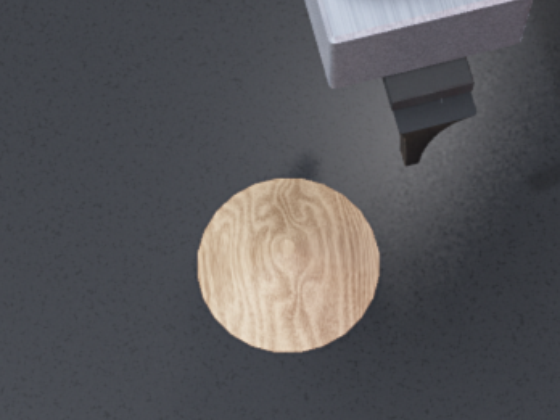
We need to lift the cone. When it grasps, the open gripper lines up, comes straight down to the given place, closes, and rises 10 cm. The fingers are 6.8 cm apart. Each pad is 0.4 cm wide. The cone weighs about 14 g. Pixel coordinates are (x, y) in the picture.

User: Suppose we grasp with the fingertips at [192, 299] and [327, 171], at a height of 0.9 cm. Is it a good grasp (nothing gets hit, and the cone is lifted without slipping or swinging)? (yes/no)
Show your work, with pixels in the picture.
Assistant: Way in: clear.
The fingers overlap it by 0.5 cm from their tips.
They meet a corner or a slope.
That's too steep for friction to hold.
Answer: no
